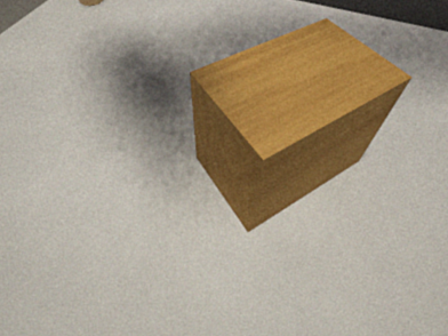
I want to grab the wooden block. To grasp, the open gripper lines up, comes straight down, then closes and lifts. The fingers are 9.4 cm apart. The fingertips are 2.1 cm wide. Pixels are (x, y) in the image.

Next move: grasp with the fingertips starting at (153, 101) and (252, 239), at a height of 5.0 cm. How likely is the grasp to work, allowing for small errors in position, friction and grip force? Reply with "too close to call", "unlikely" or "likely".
unlikely
